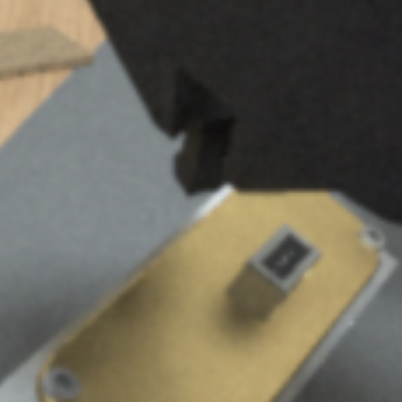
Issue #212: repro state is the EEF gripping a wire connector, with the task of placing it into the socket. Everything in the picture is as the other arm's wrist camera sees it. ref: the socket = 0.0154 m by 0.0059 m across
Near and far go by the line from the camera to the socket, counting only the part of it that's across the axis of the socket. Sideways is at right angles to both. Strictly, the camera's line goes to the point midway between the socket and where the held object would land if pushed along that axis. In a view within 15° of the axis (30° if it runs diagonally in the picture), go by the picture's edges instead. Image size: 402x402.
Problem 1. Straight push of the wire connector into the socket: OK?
No. Tilt the wire connector's rear end 14 degrees to the right and 14 degrees further from the camera, pivoting on its leading end. Turn it 29 degrees anticlockwise, as seen from its rear end. Shift the wire connector 20.0 mm to the right and 3.4 mm nearer to the camera. Then push it straight in.
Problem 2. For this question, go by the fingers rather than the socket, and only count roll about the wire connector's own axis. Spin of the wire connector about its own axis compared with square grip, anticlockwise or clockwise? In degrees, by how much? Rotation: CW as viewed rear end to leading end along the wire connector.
clockwise, 28 degrees
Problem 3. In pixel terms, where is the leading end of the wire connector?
[214, 179]
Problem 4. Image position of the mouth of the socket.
[286, 256]
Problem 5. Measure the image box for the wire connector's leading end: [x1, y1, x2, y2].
[174, 160, 254, 198]
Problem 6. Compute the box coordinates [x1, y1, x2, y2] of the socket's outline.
[258, 231, 312, 282]
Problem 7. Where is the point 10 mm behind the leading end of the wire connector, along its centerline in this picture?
[223, 141]
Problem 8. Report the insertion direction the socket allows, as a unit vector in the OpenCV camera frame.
[-0.45, 0.62, 0.64]
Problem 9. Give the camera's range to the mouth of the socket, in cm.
26.4 cm
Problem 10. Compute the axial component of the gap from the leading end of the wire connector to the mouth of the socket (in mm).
2.7 mm
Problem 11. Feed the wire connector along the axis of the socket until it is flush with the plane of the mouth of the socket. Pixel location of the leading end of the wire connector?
[207, 188]
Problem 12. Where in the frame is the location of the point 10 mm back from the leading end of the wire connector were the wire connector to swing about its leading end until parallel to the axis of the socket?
[239, 141]
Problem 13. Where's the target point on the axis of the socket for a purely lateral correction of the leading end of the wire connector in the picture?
[293, 247]
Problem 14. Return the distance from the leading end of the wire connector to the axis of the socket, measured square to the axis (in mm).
20.3 mm
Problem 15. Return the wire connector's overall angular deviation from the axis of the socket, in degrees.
19 degrees
